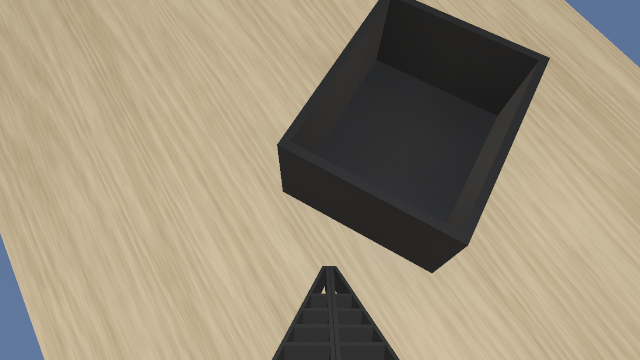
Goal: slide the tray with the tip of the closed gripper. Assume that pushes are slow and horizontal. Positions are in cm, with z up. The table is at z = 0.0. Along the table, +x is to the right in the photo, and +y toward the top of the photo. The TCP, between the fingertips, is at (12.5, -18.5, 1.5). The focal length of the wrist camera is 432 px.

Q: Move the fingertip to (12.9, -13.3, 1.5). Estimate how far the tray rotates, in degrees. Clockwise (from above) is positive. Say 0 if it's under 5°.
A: 14

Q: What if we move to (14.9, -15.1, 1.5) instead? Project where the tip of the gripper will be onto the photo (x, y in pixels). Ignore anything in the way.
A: (379, 203)

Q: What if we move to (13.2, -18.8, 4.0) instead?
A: (350, 269)

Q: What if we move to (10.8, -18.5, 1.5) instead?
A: (289, 275)

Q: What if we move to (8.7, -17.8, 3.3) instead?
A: (238, 247)

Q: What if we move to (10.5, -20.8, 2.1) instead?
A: (280, 328)
